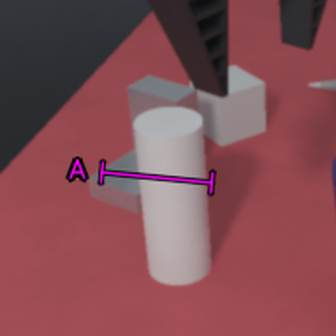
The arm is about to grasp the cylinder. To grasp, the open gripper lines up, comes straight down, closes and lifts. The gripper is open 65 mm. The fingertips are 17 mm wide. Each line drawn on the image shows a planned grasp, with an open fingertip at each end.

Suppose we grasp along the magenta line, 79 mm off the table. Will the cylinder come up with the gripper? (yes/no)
no
